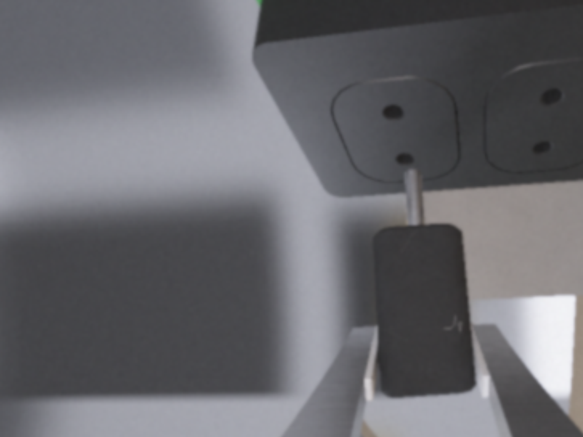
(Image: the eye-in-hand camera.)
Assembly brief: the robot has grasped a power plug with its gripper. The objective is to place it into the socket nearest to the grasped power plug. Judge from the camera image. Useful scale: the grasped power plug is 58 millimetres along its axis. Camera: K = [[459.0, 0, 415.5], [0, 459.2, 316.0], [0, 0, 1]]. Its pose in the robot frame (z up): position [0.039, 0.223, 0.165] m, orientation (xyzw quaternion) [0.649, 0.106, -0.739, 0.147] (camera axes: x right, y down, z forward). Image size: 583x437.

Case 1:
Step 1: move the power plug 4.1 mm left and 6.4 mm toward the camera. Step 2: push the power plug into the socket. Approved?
Not yet. Tilt the power plug's back end 5° left and 8° toward the camera, pivoting on its tip. Twist it 7° counterclockwise, as seen from its back end. Then make that move, and slide it straight in.

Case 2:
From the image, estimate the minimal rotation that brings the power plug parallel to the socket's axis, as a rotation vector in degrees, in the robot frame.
[-3, -2, 8]

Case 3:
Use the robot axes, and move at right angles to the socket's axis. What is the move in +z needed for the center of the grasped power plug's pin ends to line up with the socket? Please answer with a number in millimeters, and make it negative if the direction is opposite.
2.9

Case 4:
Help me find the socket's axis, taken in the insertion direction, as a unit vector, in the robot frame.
[-0.63, 0.77, 0.00]

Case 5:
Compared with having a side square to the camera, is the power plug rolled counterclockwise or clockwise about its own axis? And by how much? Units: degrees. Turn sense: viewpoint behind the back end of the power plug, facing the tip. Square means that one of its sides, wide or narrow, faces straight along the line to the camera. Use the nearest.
clockwise, 1°

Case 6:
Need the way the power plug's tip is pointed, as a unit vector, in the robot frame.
[-0.51, 0.86, 0.06]

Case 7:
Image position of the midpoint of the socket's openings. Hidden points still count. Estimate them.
[399, 137]

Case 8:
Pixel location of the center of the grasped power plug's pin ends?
[413, 188]

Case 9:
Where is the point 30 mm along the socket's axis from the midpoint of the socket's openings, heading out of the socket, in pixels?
[397, 232]

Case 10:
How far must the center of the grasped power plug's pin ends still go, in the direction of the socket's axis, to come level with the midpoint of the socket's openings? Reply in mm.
12.0 mm

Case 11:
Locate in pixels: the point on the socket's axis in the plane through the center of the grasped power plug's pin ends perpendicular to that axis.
[398, 174]

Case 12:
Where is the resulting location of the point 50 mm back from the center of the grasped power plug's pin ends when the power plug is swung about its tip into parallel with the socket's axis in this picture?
[410, 359]

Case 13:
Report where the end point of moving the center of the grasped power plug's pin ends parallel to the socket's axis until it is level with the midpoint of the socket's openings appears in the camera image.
[413, 153]
